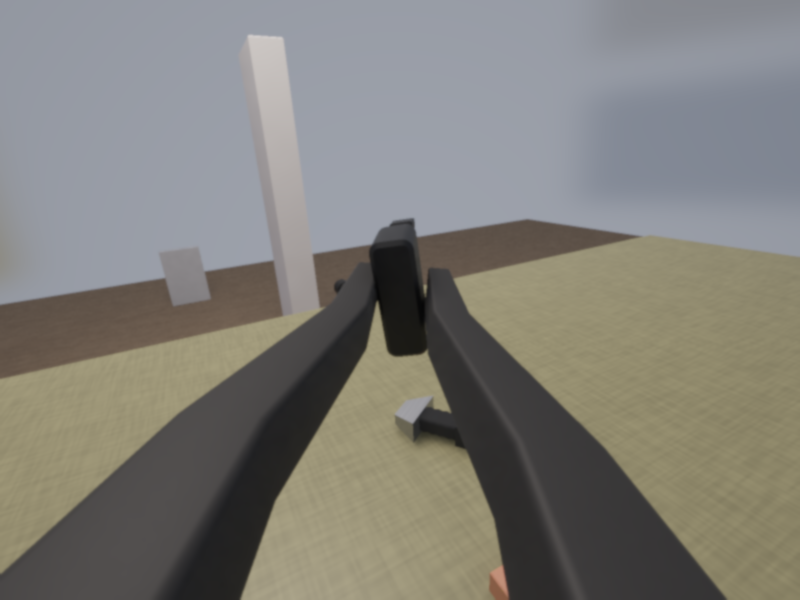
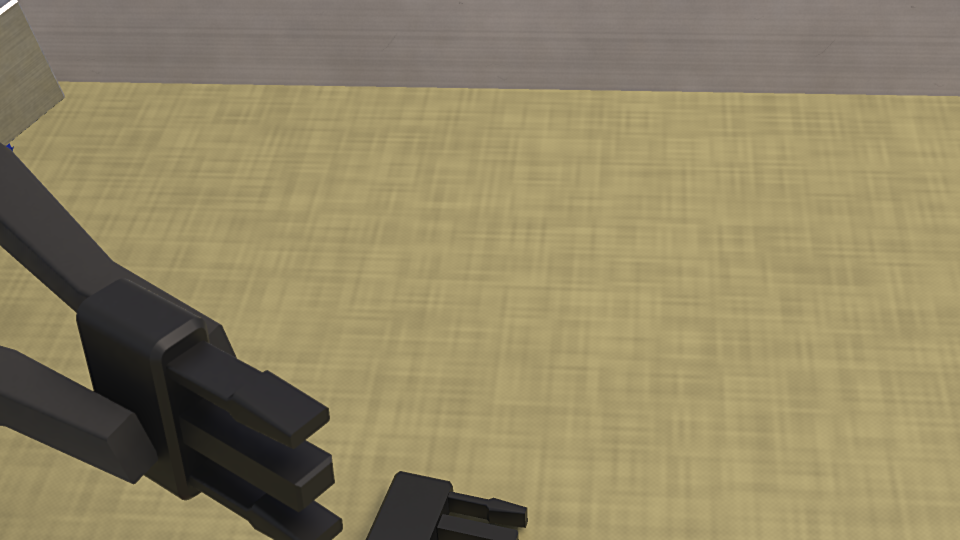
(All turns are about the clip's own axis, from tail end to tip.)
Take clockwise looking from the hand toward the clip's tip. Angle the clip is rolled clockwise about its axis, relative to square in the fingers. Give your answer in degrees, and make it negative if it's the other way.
-13

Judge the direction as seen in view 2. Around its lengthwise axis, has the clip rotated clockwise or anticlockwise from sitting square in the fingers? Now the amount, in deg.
clockwise, 13°
